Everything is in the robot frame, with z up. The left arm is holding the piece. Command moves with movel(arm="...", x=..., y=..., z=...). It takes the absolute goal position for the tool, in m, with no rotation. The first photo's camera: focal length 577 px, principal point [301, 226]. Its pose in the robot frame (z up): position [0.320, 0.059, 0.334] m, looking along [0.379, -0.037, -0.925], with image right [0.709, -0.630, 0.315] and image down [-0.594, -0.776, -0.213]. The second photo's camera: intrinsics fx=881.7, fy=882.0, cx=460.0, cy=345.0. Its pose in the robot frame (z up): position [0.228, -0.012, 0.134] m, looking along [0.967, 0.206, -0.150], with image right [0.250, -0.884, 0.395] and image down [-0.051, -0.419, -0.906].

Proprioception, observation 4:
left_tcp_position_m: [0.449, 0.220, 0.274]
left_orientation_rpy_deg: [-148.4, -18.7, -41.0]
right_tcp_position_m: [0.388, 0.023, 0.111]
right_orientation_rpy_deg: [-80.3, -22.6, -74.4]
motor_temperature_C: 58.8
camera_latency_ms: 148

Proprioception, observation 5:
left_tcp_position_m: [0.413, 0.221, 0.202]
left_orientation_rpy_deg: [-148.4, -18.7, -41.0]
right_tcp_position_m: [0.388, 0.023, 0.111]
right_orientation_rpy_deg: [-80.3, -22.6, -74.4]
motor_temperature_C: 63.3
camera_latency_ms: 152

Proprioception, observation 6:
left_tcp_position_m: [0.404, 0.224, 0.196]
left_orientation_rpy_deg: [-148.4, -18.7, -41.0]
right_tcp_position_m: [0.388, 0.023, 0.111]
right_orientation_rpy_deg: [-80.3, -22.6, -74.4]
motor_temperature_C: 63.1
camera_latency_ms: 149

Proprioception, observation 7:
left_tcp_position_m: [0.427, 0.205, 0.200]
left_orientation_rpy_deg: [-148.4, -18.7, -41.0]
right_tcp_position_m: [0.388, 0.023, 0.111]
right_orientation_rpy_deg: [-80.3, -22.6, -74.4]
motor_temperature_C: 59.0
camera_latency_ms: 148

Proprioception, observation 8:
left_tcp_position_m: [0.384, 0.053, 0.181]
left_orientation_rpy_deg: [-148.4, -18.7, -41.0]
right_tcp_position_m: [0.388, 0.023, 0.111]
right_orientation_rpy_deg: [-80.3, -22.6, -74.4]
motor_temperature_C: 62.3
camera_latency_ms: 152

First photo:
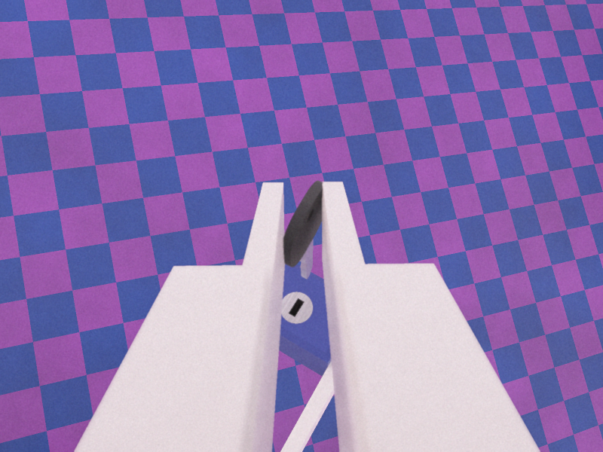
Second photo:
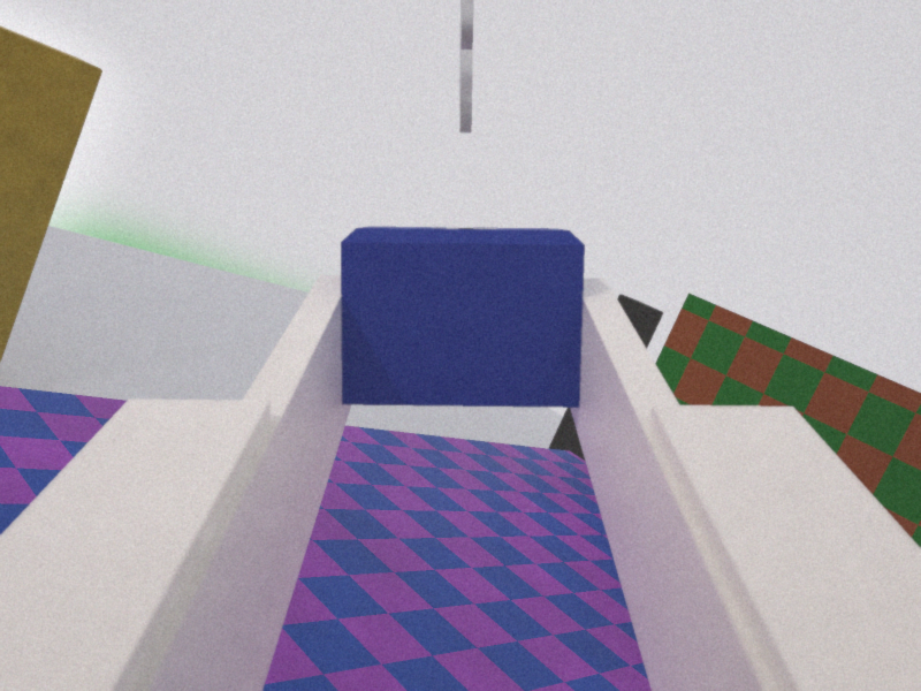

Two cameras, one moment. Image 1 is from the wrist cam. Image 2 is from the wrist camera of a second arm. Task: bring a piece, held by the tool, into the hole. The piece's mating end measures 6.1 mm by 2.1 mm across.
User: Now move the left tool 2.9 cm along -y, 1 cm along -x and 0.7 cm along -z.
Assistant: movel(arm="left", x=0.374, y=0.024, z=0.174)
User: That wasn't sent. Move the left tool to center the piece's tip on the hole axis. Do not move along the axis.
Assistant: movel(arm="left", x=0.377, y=0.051, z=0.181)
